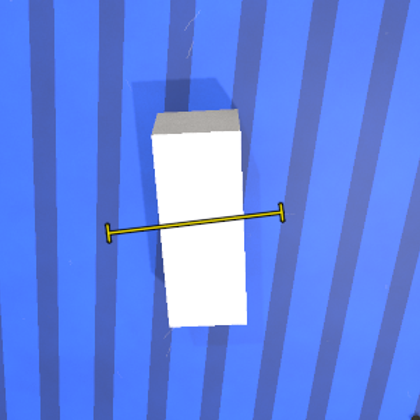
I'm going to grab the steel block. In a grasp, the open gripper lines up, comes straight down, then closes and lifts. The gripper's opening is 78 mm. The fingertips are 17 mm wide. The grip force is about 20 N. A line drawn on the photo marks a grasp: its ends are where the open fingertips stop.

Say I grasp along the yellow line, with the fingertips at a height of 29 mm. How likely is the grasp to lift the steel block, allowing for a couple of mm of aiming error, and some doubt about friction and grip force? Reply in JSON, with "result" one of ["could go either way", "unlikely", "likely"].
{"result": "likely"}
